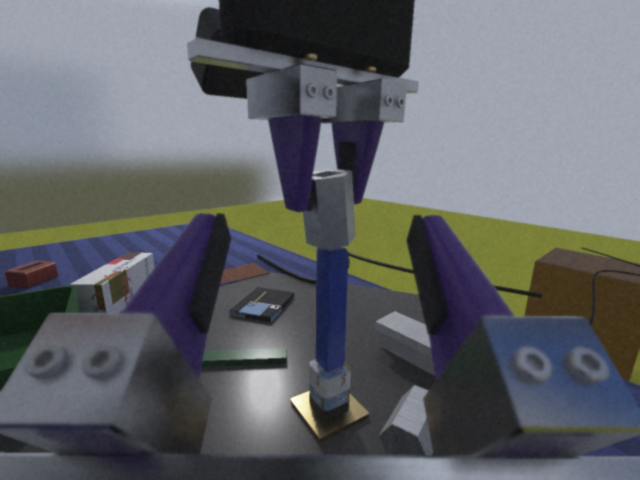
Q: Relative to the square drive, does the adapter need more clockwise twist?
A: Yes.
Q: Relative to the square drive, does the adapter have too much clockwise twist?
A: No.
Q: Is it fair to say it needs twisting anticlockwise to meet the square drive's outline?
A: No
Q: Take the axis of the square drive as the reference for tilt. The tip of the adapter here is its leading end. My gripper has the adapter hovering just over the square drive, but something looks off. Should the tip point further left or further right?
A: Further left.
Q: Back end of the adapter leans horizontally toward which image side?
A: Left
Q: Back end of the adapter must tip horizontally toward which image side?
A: Right
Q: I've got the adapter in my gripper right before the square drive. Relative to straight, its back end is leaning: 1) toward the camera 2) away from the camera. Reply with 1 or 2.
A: 1
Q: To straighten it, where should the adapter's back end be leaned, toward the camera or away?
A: It should be leaned away from the camera.
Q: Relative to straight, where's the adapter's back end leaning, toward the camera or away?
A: It's leaning toward the camera.
